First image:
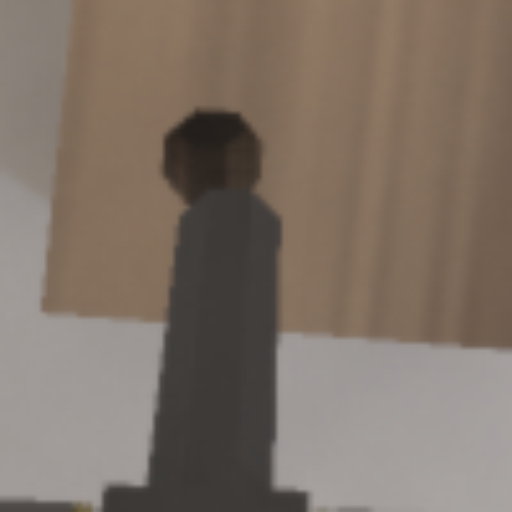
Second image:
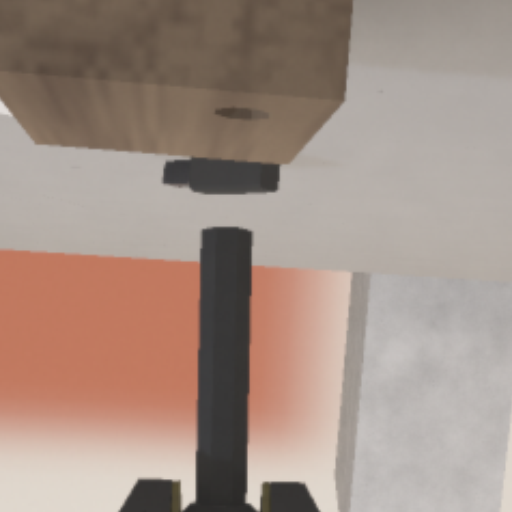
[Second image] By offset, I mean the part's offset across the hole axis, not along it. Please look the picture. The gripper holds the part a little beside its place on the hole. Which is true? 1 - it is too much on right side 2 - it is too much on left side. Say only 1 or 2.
2
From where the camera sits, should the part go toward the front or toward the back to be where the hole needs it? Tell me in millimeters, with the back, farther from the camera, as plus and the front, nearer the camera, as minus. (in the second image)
+1 mm
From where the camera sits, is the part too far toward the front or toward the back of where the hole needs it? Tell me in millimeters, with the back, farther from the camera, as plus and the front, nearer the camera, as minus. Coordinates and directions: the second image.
-1 mm
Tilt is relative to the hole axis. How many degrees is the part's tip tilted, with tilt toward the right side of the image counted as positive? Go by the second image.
-2°
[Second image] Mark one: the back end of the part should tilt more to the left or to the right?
left
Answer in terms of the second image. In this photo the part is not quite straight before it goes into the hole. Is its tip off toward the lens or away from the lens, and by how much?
Away from the lens, 9°
